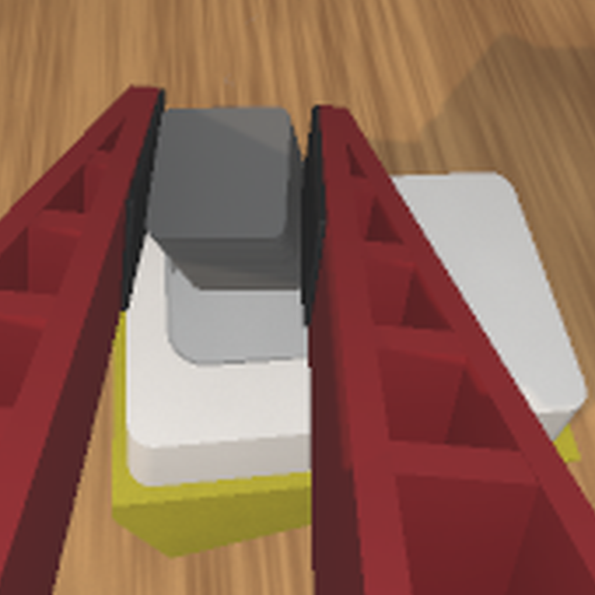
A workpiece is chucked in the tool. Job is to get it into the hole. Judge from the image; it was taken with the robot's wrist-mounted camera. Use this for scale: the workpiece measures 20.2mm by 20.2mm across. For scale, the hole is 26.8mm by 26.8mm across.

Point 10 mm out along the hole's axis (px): [253, 252]
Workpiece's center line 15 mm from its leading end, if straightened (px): [259, 178]
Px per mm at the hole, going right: 5.7
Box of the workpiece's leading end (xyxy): [188, 175, 311, 290]
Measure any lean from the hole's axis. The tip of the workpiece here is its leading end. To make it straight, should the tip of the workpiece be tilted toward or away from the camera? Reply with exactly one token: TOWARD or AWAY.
TOWARD
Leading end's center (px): [251, 231]
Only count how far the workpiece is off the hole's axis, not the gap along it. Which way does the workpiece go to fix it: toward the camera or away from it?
Toward the camera, 4.7 mm.
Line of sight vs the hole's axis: 31°
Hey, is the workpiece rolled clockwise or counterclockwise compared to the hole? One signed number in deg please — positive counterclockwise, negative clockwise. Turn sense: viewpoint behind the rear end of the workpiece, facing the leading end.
-10
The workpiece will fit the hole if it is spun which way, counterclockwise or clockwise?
counterclockwise
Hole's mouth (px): [248, 283]
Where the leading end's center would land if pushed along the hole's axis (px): [247, 259]
